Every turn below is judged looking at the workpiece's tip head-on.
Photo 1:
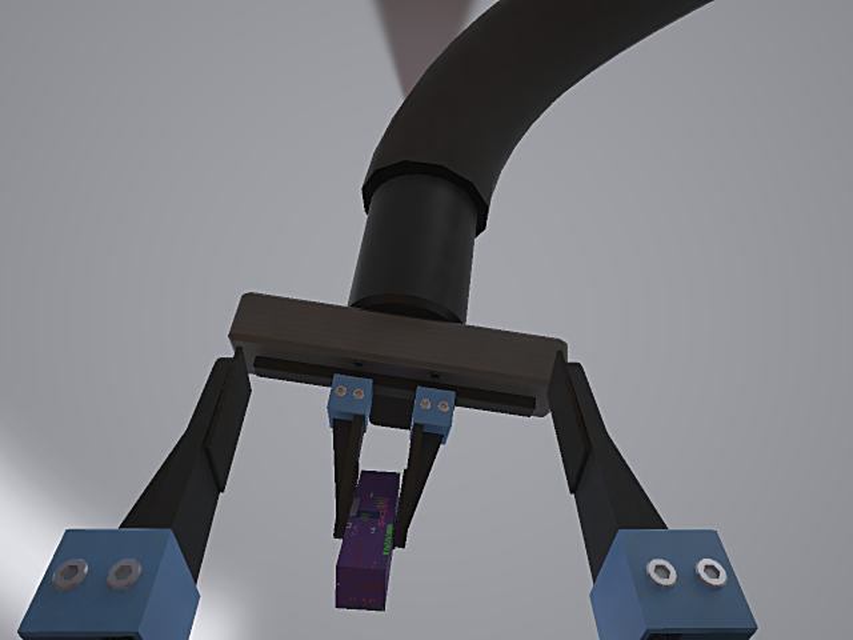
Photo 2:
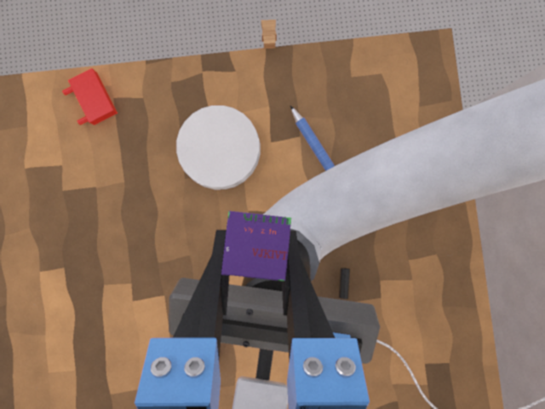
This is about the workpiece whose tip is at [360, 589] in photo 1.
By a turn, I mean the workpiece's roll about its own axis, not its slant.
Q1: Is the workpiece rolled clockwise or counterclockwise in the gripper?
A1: Counterclockwise
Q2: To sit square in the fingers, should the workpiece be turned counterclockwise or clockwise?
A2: Clockwise
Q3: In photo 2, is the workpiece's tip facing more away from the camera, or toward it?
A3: Away
